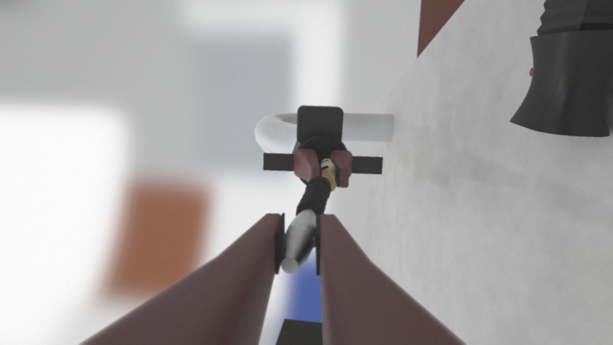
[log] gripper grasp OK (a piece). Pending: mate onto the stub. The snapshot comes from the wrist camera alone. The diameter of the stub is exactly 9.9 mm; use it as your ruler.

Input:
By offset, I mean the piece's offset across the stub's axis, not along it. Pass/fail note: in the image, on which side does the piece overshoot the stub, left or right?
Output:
Left
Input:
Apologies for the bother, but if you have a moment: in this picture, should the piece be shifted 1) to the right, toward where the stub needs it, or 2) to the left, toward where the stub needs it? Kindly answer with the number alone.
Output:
1
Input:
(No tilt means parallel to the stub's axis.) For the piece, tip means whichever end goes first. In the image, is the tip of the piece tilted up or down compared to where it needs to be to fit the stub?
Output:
up
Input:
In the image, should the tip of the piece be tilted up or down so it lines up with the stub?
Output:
down
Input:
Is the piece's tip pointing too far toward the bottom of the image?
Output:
No
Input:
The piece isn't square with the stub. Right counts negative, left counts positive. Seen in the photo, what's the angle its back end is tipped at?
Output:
5°
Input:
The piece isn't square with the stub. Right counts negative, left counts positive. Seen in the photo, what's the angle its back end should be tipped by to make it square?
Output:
-5°
